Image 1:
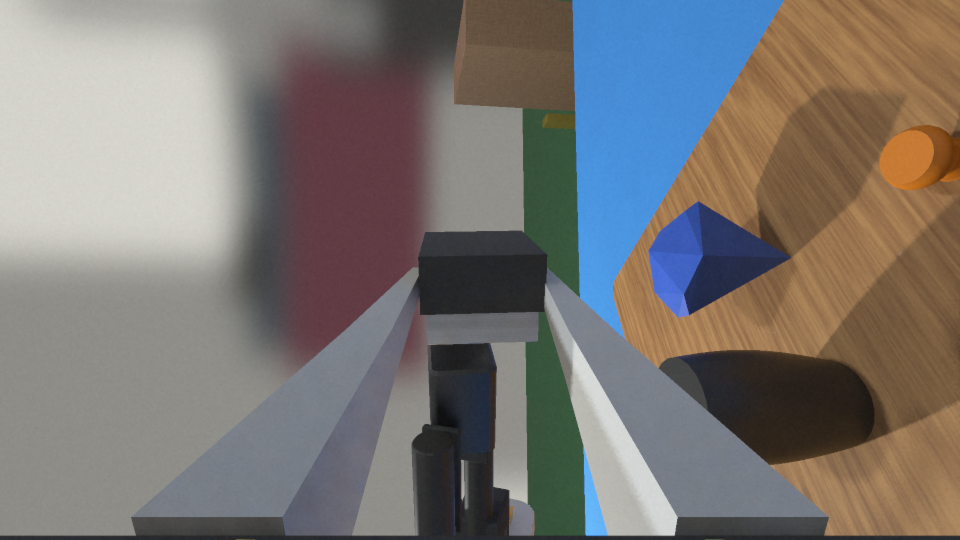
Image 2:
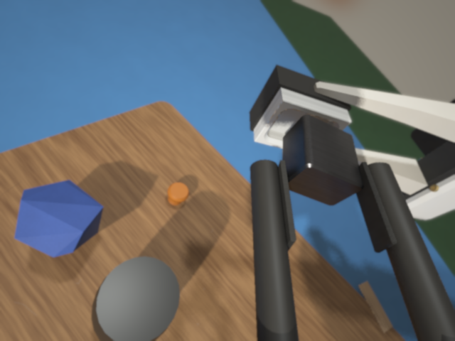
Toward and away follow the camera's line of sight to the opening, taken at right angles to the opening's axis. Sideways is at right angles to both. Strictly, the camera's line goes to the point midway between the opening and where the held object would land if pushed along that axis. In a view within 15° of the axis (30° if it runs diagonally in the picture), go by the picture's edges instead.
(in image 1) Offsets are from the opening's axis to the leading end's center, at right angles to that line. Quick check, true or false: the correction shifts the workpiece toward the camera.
False

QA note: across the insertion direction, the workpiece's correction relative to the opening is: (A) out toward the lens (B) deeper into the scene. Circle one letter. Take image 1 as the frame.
B

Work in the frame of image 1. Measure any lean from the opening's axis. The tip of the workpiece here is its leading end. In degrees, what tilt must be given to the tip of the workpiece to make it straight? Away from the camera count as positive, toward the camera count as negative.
+8°

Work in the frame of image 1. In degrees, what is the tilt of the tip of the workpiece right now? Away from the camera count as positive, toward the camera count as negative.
-8°

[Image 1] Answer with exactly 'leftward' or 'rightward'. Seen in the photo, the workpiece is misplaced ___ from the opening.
leftward

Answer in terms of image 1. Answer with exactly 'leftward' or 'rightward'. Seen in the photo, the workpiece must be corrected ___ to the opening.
rightward

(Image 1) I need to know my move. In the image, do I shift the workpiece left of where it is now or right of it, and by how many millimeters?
Right of it, 5.7 mm
